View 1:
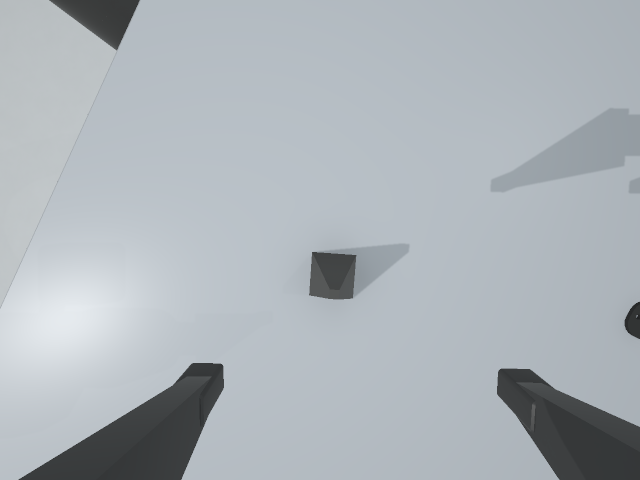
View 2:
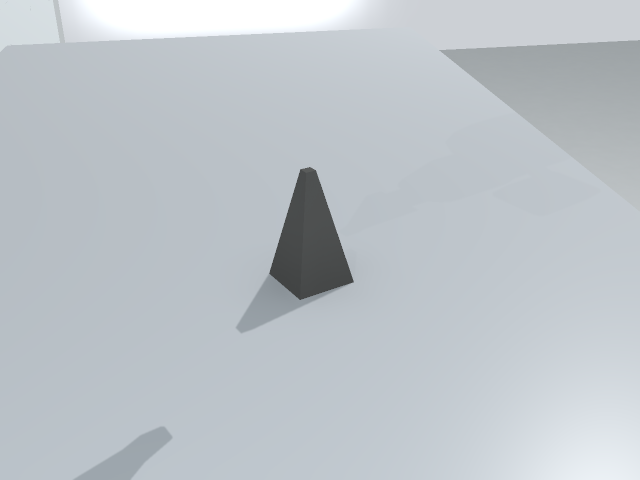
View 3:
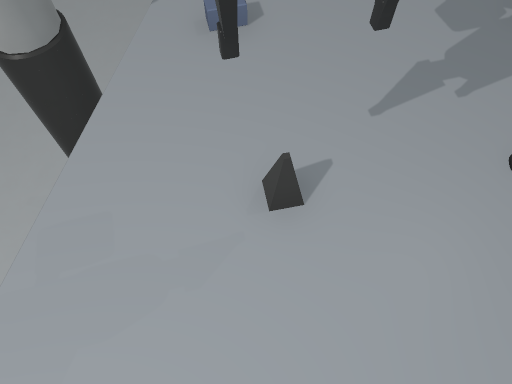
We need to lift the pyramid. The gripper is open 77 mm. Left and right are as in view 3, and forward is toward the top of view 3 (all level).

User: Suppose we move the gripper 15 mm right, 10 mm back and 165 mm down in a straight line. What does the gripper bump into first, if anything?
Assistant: Nothing
